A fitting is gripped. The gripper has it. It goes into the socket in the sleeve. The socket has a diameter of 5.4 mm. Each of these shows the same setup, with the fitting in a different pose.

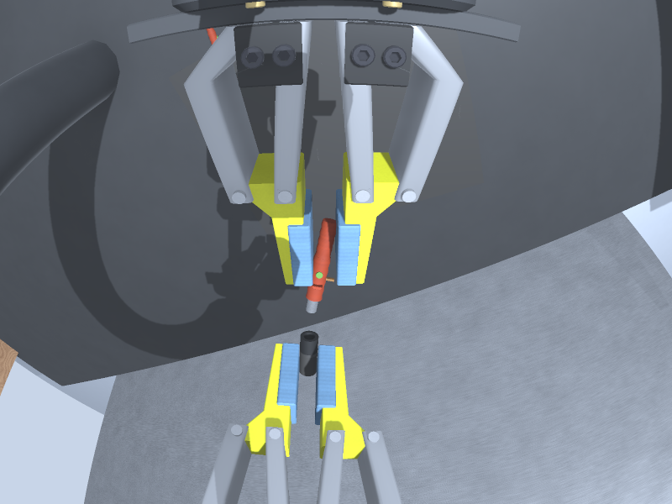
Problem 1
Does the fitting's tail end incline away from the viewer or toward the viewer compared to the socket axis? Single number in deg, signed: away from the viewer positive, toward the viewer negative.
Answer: 0
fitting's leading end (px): (310, 310)
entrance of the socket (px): (309, 336)
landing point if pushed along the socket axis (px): (309, 332)

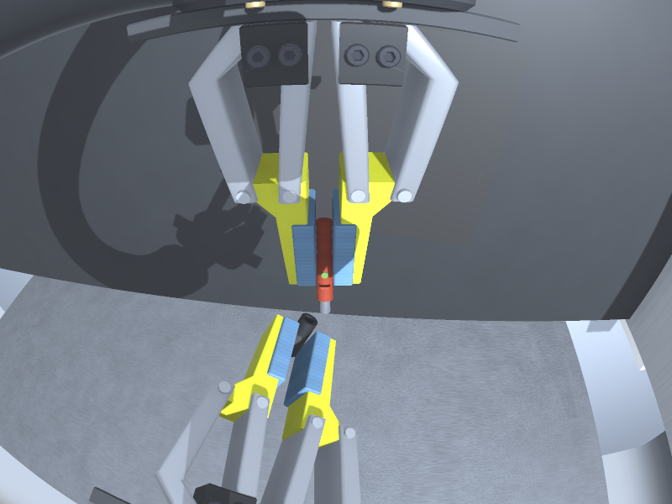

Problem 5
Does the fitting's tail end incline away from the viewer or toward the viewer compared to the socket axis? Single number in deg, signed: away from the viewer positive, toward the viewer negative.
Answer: -10
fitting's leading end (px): (325, 311)
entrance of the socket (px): (309, 319)
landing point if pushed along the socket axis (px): (316, 324)

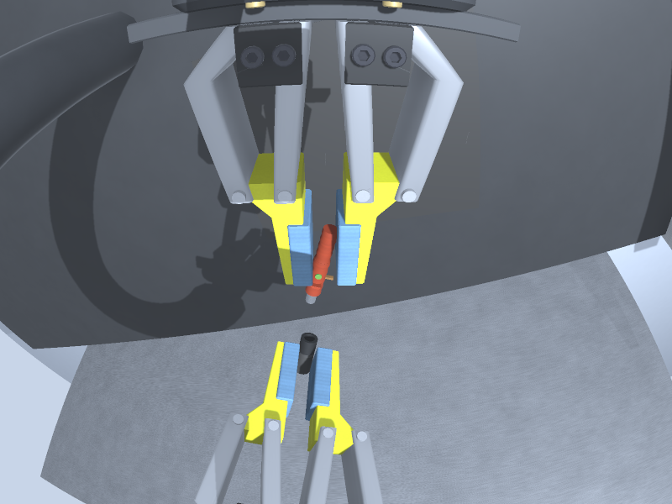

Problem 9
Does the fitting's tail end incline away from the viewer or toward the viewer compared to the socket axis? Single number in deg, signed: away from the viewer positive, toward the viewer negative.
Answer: -18
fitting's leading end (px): (310, 300)
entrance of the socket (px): (309, 337)
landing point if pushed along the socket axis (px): (302, 334)

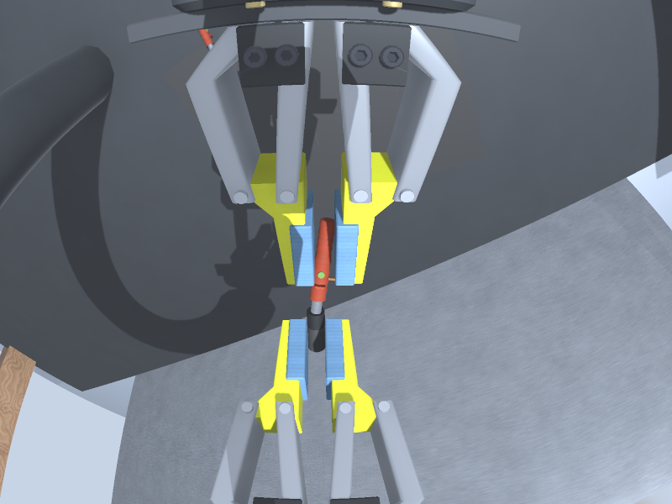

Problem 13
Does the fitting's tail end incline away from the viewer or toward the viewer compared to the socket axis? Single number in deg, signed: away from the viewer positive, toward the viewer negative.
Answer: 3
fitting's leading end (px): (315, 311)
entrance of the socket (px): (315, 310)
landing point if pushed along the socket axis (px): (316, 316)

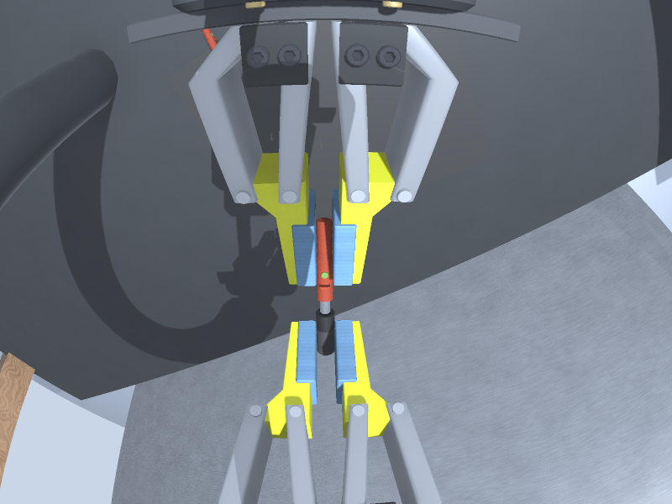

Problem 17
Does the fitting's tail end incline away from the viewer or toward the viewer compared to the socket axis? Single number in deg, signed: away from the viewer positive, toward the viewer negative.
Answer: 0
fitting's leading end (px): (325, 311)
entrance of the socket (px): (325, 312)
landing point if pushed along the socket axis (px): (325, 312)

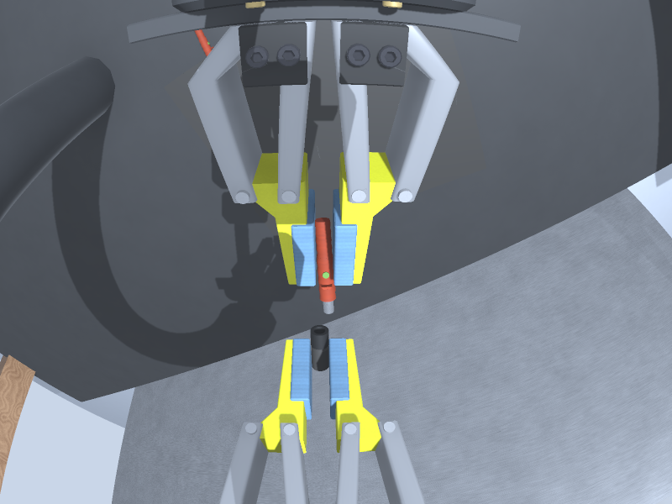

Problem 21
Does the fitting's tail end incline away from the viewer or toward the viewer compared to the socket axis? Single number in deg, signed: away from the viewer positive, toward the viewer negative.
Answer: 0
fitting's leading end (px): (328, 311)
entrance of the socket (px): (319, 330)
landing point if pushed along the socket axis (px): (329, 327)

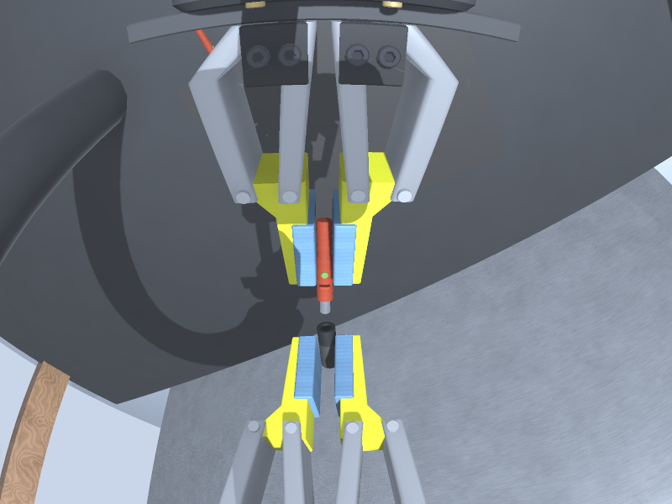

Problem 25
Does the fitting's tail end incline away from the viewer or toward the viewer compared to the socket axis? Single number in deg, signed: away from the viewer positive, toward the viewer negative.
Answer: 0
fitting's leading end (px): (325, 311)
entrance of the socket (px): (325, 327)
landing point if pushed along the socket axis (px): (326, 323)

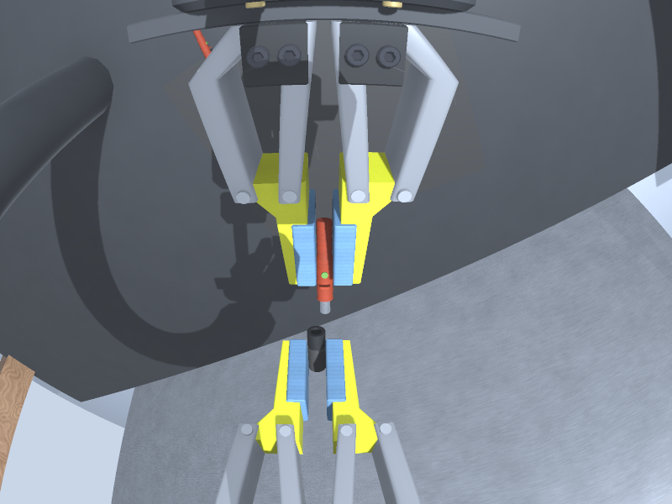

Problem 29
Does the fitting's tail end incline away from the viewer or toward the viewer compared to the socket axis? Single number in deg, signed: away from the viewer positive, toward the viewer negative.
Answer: 0
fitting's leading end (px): (325, 311)
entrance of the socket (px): (316, 331)
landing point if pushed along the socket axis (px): (325, 327)
